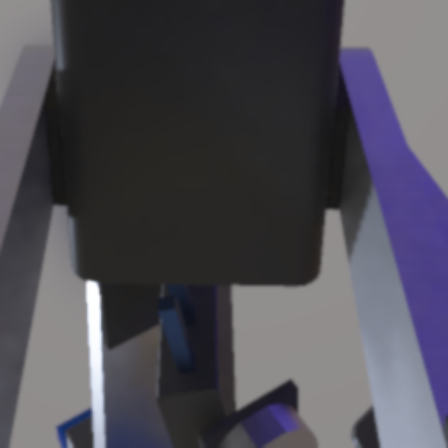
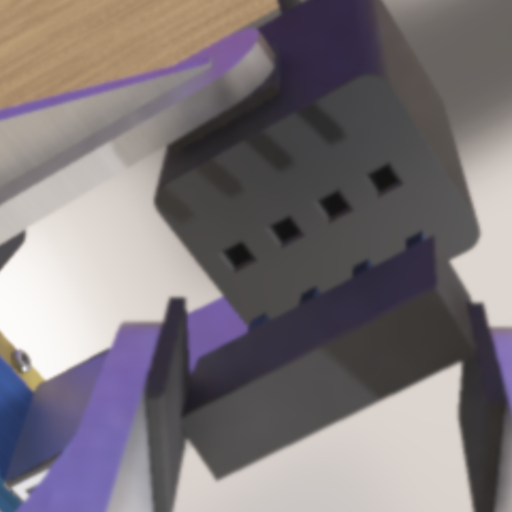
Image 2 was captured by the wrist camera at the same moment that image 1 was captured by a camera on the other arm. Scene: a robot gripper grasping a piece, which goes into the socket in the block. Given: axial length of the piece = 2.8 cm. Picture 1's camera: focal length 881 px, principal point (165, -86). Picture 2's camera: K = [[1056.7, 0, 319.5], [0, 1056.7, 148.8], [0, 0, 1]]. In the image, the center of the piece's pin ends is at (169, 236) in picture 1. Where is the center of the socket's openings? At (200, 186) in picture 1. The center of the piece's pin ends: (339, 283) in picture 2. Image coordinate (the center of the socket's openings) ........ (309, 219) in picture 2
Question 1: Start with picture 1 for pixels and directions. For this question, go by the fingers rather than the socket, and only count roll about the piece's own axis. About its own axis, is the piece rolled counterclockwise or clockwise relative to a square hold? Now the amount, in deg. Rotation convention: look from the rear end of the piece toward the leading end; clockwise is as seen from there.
counterclockwise, 32°

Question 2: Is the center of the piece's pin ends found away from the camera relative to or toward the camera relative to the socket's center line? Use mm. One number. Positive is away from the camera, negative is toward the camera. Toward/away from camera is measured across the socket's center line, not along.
+1.9

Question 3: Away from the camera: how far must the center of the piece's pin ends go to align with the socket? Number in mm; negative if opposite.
-1.9

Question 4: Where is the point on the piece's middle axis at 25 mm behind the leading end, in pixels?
(203, 346)

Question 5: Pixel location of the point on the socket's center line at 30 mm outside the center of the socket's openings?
(199, 332)

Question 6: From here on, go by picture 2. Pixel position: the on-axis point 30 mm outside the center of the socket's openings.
(310, 352)

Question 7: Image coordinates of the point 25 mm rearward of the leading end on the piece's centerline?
(324, 373)

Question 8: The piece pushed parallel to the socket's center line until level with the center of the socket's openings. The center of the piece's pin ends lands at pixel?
(336, 237)

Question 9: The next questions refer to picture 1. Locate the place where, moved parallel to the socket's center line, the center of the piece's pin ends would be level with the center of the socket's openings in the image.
(168, 176)

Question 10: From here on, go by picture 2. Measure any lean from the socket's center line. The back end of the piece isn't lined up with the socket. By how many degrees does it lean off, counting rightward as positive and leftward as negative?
-5°

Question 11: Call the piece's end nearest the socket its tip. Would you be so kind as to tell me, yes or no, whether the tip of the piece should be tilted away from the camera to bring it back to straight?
No
